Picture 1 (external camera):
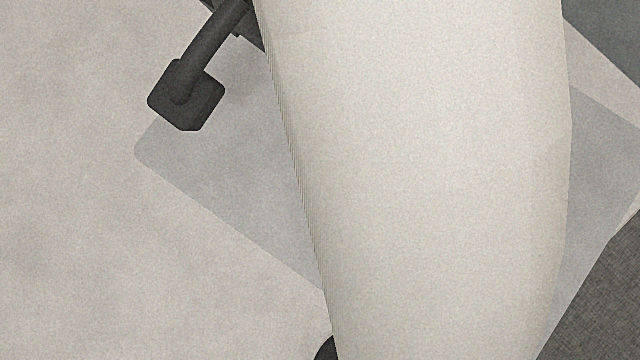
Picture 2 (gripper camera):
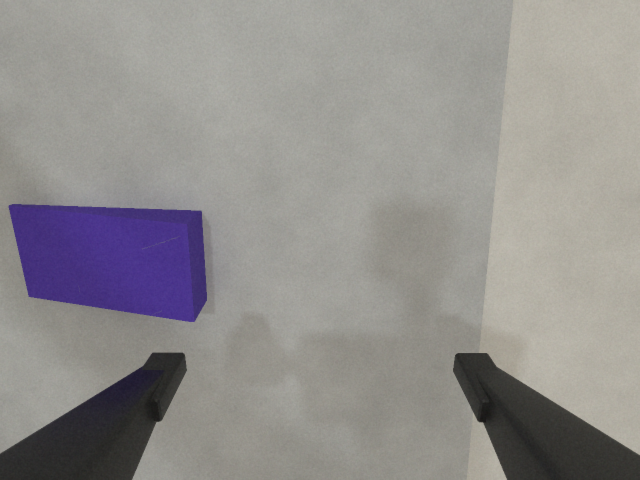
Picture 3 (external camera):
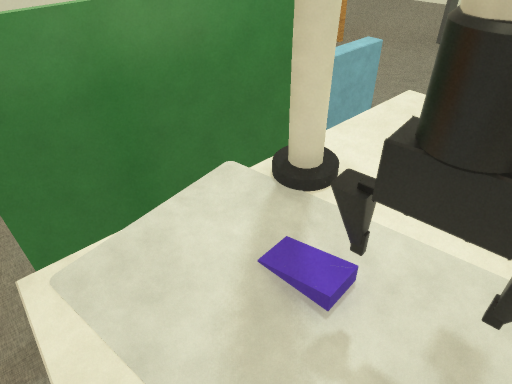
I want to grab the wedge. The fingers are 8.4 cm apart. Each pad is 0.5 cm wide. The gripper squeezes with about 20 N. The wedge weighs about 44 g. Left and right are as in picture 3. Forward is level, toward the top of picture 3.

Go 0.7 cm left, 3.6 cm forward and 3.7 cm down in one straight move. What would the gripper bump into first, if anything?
Nothing
